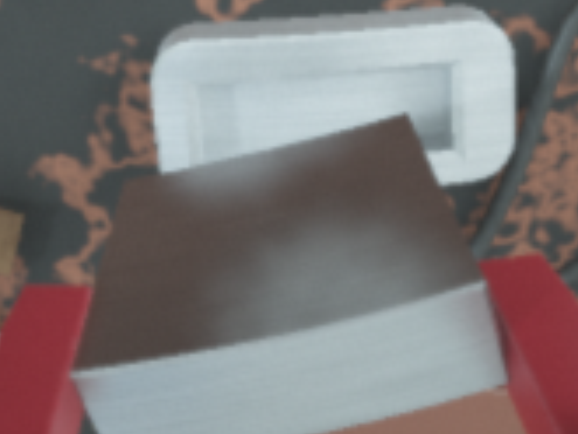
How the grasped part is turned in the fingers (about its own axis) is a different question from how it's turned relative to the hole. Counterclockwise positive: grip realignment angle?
-12°
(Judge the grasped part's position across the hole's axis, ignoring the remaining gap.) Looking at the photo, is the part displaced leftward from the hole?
Yes
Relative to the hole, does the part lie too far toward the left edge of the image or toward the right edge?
It lies too far toward the left edge.
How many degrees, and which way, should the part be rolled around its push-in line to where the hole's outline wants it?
12° clockwise.
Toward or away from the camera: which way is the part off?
Toward the camera
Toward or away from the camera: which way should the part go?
Away from the camera
